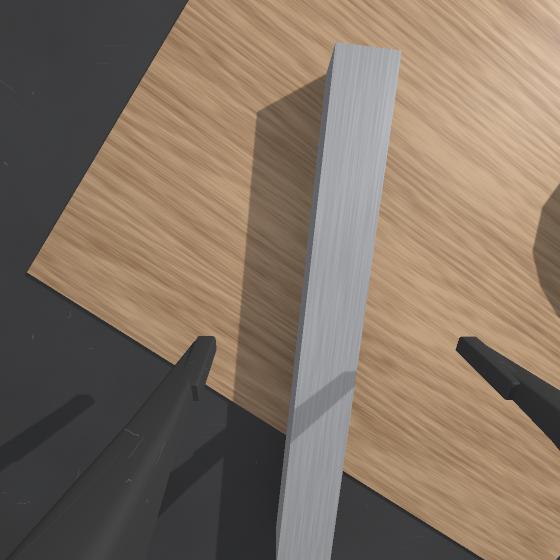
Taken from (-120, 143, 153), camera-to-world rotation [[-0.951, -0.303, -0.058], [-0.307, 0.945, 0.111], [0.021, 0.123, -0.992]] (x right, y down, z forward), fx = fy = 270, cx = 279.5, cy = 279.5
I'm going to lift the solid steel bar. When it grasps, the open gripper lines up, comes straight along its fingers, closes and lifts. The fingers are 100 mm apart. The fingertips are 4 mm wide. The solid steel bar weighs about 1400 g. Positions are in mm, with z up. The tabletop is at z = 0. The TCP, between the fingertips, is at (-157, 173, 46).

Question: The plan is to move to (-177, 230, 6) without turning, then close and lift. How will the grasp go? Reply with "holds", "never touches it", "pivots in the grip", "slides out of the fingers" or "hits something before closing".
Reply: pivots in the grip

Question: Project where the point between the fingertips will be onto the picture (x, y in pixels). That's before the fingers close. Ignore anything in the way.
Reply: (322, 418)
